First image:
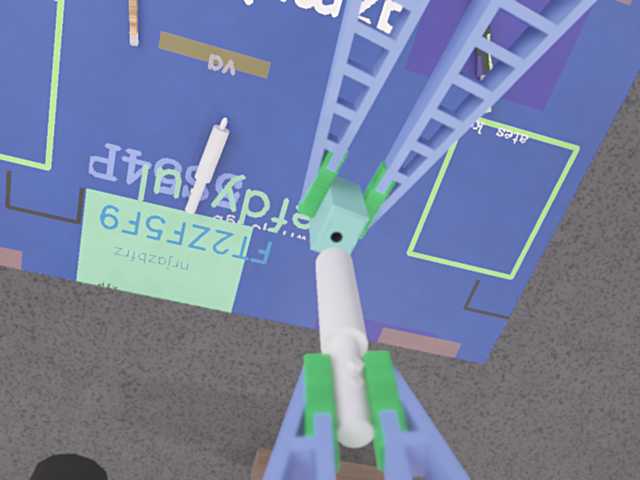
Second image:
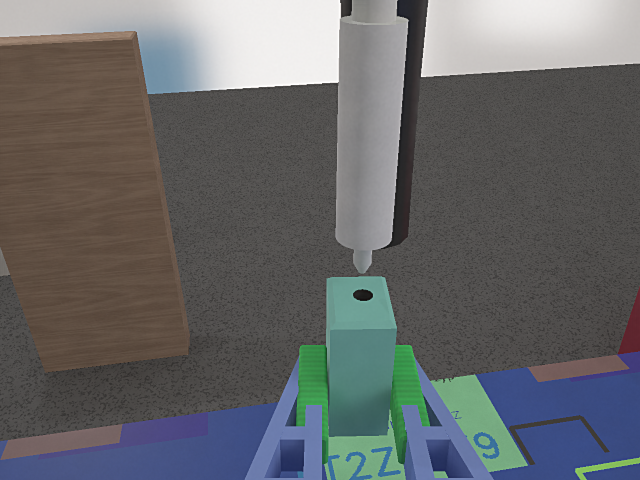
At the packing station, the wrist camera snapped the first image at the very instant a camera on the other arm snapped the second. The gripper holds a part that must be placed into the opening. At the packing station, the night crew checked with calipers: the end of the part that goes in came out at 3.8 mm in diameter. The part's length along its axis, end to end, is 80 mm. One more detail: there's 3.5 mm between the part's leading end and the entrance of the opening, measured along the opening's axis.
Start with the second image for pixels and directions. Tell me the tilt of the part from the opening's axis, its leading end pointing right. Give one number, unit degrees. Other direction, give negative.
0.0
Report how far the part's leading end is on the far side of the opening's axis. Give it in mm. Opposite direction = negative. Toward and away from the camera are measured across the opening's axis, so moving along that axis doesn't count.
+3.7
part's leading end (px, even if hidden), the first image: (332, 251)
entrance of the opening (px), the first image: (336, 237)
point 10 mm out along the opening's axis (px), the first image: (338, 251)
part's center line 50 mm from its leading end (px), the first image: (344, 344)
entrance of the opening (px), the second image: (363, 295)
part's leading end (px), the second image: (361, 271)
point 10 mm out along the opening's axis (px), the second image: (364, 255)
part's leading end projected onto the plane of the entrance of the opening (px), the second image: (361, 285)
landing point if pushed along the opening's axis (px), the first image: (331, 246)
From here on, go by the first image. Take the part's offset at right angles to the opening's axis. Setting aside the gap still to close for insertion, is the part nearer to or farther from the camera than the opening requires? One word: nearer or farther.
farther
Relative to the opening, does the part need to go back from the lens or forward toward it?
Forward toward the lens, 3.2 mm.
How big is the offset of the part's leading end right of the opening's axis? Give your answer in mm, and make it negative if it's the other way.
-2.0
